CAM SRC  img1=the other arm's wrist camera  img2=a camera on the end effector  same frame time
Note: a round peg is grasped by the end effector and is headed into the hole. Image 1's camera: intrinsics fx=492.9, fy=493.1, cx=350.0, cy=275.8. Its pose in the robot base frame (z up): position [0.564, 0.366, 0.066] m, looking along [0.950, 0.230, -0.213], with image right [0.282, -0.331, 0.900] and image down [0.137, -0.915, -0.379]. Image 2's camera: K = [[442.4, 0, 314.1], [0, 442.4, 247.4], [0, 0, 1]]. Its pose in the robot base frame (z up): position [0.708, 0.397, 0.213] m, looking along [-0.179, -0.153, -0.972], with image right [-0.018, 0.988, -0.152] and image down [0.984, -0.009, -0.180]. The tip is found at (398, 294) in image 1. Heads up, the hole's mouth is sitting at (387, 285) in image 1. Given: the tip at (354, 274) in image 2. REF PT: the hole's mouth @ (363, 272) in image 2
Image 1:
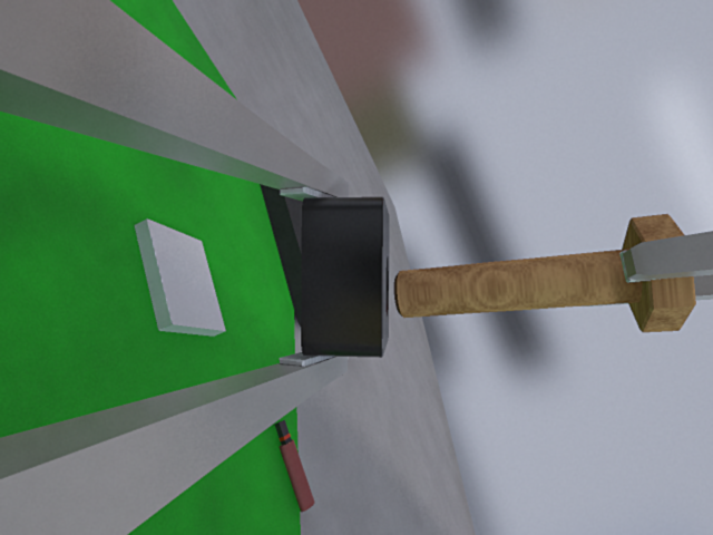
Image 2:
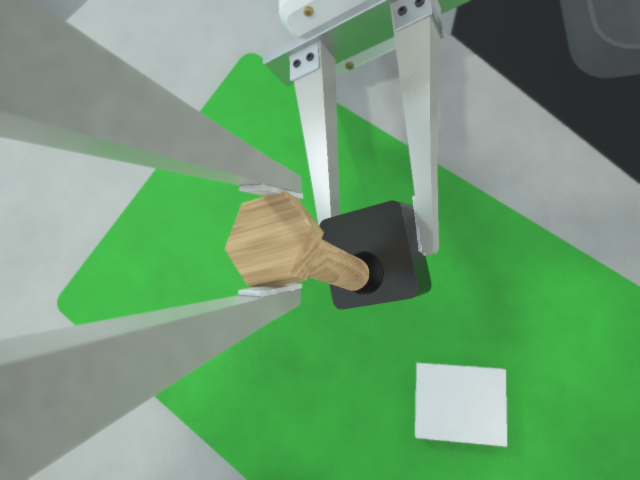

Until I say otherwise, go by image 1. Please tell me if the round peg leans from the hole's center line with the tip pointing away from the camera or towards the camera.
away

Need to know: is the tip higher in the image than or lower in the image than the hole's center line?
lower

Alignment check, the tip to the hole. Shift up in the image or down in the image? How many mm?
up, 2.2 mm

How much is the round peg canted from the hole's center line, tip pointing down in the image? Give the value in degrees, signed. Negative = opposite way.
5

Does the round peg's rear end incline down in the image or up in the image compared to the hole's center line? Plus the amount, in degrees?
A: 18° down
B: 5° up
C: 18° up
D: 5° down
B
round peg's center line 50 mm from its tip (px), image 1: (614, 277)
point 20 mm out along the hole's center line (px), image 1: (466, 286)
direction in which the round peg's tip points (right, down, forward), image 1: [-0.95, 0.09, 0.31]
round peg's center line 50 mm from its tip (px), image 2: (288, 247)
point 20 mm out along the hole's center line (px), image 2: (339, 276)
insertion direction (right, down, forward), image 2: [0.50, -0.01, 0.87]
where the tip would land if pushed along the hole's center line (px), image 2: (357, 274)
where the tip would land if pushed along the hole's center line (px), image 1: (387, 294)

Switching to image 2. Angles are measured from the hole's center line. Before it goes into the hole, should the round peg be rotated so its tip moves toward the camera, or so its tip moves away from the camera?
It should be rotated so its tip moves toward the camera.

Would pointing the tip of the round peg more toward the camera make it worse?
No
